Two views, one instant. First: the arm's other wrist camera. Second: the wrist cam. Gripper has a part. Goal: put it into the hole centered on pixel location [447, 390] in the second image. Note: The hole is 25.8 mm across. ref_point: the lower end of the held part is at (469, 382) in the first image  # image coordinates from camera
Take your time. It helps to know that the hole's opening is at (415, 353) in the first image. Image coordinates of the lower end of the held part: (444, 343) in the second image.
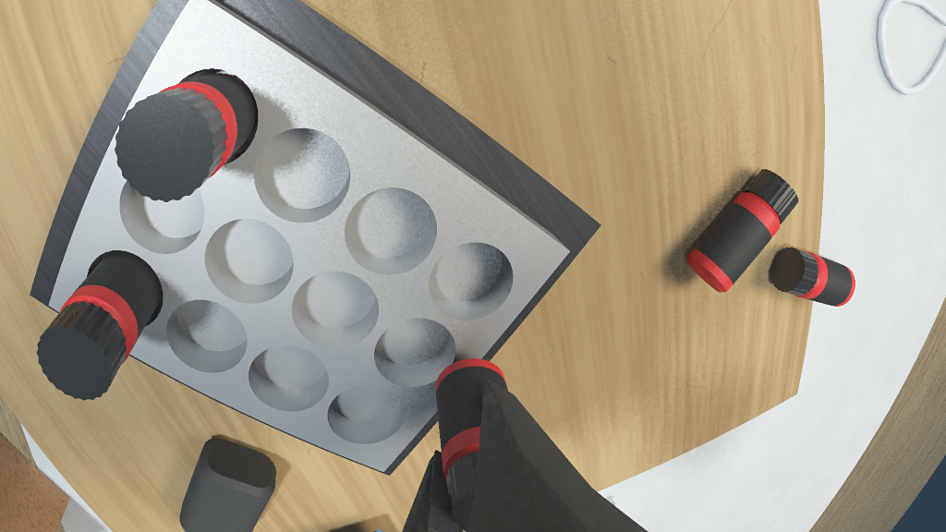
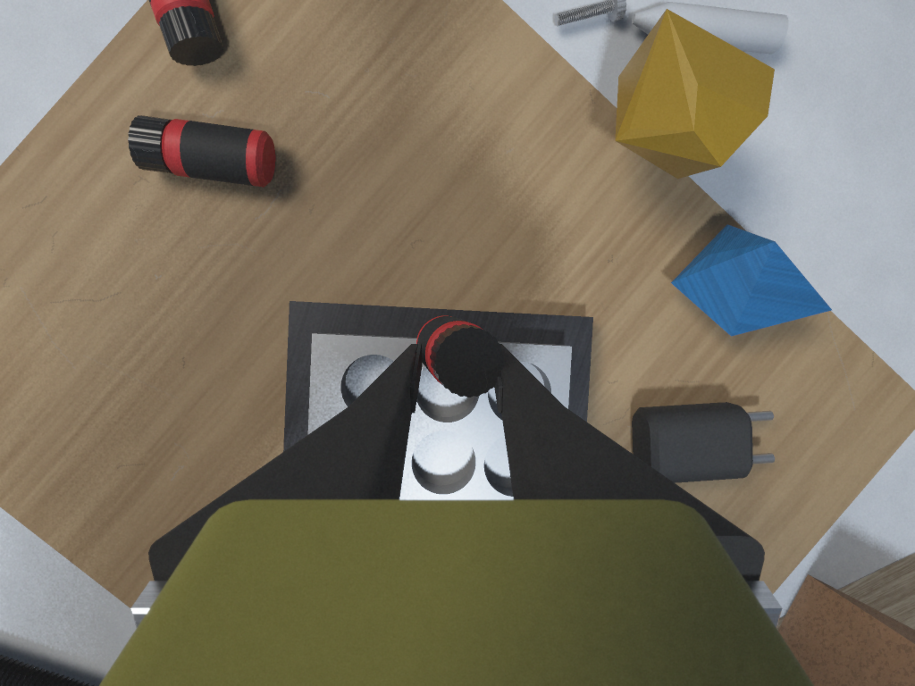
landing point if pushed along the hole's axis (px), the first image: (466, 372)
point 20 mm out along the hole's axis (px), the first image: (425, 392)

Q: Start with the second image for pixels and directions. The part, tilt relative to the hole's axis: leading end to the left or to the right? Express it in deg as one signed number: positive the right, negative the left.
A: -6

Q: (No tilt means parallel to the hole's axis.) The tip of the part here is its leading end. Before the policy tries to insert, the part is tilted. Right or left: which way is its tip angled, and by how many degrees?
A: Left, 6 degrees
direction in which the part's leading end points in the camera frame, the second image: [-0.17, -0.11, 0.98]

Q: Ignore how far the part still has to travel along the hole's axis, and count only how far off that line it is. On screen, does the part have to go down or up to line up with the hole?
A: Down

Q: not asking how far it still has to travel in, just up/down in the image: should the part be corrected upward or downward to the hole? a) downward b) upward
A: a
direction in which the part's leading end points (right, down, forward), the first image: [-0.11, -0.46, 0.88]
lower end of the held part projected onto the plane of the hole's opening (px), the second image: (443, 343)

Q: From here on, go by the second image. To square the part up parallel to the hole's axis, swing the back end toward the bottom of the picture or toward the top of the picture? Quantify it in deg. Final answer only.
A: 4° up

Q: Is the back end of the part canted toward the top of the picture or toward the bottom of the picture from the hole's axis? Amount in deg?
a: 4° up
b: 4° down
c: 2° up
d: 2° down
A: b
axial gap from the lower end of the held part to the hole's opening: 6 mm
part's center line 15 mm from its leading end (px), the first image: (475, 414)
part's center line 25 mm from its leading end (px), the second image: (455, 351)
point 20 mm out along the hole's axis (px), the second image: (450, 397)

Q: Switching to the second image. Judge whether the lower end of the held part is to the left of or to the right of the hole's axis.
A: left

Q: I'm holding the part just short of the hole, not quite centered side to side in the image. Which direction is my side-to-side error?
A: Leftward.

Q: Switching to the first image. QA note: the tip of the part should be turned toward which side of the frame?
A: Left

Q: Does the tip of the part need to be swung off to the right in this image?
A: No.
